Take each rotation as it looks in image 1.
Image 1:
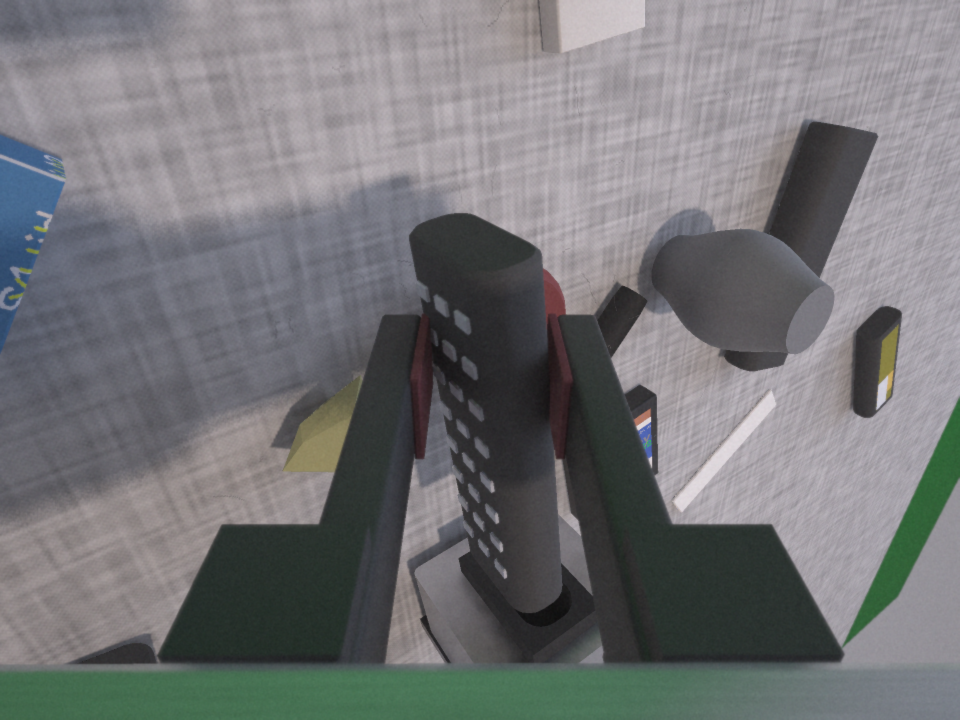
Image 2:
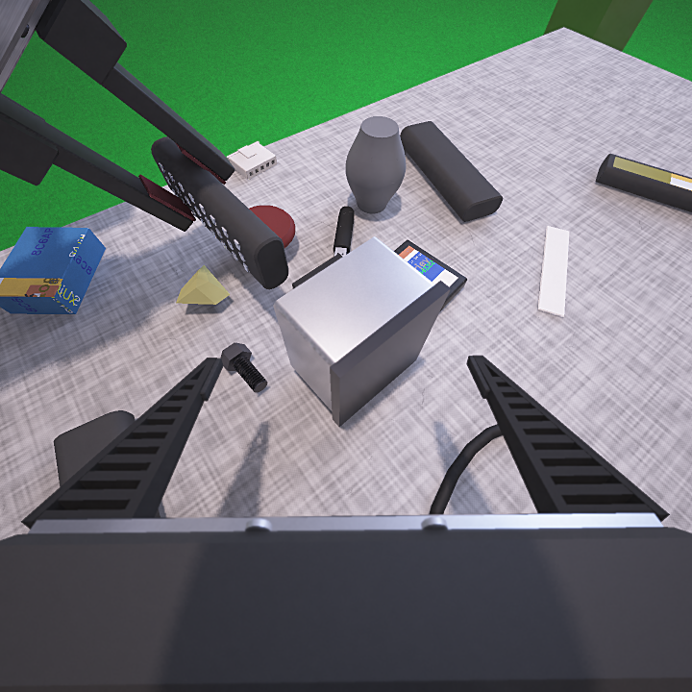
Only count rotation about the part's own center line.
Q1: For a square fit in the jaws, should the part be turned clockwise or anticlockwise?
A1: clockwise
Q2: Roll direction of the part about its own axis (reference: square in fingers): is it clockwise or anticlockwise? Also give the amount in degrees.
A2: anticlockwise, 32°
